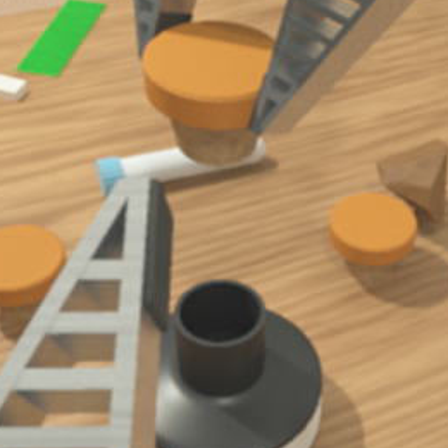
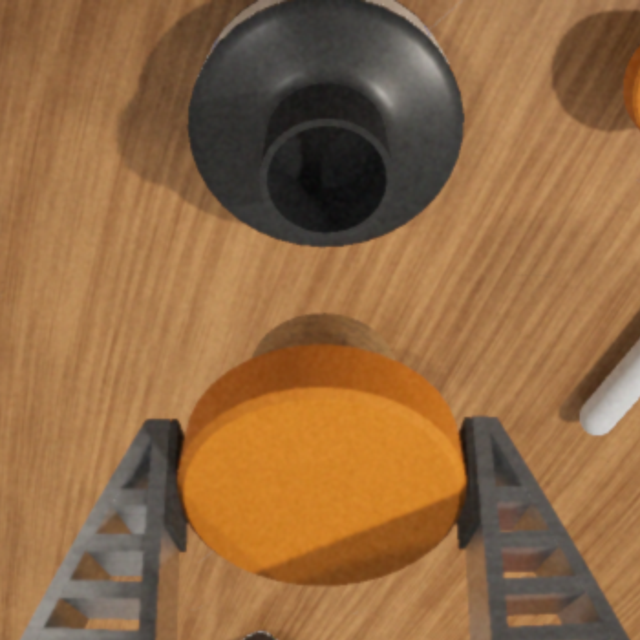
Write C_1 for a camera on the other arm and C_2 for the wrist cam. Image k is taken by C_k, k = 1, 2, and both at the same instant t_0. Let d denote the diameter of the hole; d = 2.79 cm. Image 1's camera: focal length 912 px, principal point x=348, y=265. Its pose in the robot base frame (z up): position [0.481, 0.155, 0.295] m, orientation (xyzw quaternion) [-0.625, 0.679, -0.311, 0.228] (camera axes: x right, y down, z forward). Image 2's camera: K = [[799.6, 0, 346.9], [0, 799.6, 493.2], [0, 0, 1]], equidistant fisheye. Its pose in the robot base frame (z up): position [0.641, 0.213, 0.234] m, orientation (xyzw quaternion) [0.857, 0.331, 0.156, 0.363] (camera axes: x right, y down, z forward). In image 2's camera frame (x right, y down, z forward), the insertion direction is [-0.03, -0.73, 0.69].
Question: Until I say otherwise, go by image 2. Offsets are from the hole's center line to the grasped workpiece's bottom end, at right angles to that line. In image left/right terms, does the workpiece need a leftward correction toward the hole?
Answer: No
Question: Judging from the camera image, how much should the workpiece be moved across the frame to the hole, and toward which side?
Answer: 1 mm toward the right
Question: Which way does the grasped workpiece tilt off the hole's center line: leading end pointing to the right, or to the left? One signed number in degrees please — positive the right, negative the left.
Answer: 1
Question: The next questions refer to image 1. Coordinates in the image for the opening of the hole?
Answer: x=220, y=311
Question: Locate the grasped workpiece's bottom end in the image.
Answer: x=217, y=140
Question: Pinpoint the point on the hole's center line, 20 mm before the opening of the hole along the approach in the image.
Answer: x=218, y=270
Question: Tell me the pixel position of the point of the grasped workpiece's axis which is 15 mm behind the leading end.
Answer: x=216, y=96
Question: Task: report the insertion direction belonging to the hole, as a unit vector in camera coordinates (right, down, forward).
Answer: [-0.08, 0.71, 0.70]
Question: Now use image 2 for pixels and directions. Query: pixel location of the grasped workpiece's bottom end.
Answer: x=323, y=373
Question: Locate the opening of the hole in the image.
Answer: x=326, y=181
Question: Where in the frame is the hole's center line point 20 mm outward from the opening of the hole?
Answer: x=327, y=219
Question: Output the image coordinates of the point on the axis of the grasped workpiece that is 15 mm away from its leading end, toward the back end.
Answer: x=322, y=438
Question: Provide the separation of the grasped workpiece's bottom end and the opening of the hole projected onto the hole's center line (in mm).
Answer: 74
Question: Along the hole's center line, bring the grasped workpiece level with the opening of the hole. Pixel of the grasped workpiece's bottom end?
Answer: x=322, y=180
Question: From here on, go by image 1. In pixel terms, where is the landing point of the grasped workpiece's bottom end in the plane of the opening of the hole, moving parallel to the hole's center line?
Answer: x=222, y=313
